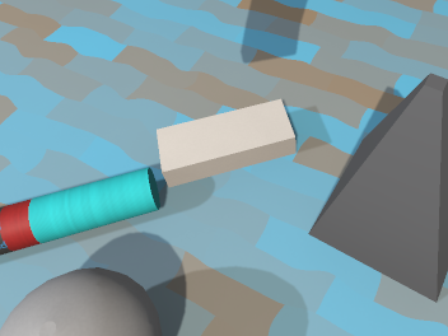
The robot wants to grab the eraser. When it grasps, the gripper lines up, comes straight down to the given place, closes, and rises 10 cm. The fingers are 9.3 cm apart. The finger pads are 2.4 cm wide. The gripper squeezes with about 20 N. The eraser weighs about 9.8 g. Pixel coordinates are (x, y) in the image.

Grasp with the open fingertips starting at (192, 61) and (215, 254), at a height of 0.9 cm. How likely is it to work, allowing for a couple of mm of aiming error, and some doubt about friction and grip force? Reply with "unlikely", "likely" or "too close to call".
too close to call
